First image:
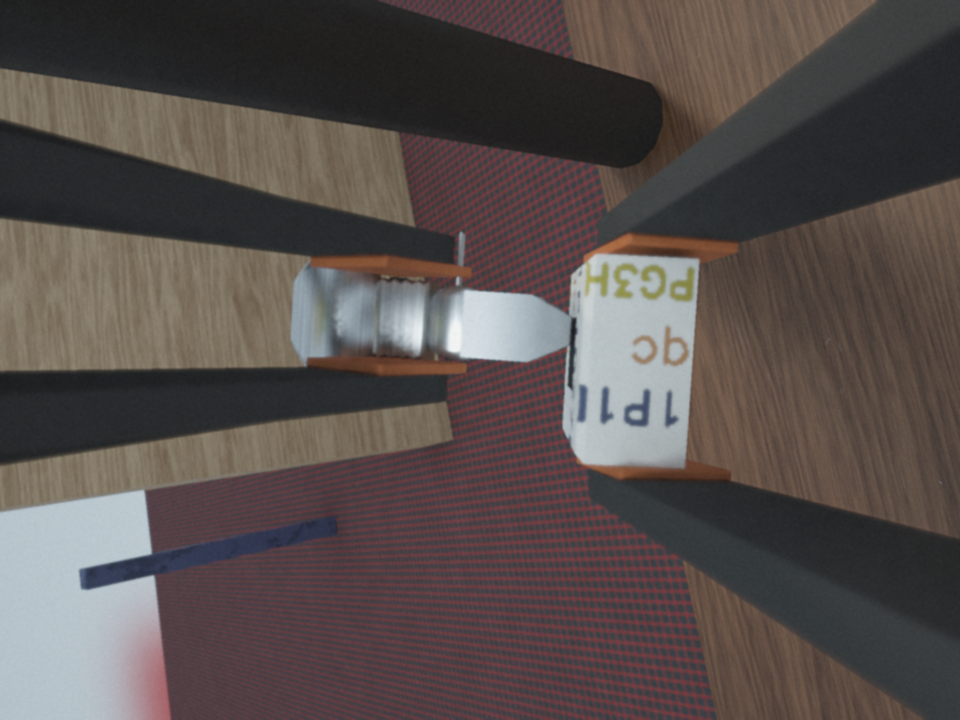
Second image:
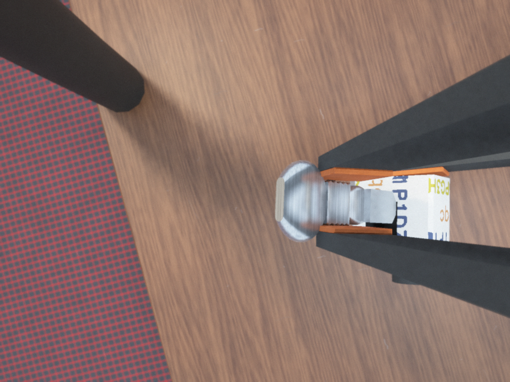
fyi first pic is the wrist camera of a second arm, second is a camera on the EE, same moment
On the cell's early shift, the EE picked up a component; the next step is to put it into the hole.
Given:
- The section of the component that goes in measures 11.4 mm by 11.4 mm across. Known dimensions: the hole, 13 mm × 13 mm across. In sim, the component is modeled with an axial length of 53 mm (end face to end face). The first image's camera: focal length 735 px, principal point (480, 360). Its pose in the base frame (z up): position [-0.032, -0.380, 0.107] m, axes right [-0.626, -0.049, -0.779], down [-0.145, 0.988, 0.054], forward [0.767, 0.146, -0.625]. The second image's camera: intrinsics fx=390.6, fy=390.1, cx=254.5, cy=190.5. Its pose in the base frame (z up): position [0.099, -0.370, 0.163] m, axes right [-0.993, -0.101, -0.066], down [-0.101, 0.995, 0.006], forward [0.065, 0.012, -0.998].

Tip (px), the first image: (571, 331)
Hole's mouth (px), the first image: (571, 353)
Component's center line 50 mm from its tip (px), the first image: (309, 312)
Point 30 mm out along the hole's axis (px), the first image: (407, 343)
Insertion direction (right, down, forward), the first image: [1.00, 0.06, -0.04]
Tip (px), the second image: (390, 208)
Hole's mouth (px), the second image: (381, 218)
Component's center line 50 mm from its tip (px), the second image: (286, 199)
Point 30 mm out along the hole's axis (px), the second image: (337, 217)
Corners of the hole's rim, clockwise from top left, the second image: (366, 201), (397, 201), (397, 236), (365, 234)
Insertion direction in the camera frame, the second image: [0.71, 0.06, 0.70]
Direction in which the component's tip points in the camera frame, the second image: [0.83, 0.07, 0.56]
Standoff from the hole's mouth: 0.0006 m
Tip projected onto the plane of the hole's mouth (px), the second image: (391, 208)
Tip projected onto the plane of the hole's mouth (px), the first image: (575, 331)
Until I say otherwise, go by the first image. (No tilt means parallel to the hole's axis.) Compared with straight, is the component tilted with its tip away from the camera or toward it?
It's tilted with its tip toward the camera.
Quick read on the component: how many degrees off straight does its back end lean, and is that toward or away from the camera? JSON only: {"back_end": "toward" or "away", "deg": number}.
{"back_end": "away", "deg": 11}
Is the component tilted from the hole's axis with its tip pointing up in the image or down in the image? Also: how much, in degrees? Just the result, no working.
Down, 1°
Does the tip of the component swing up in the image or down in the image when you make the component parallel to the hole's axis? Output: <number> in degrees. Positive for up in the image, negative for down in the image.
1
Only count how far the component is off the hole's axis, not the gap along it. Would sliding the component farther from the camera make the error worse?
No
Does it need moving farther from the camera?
Yes.
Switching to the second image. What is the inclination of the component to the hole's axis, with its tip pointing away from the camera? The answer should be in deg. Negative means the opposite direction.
-11
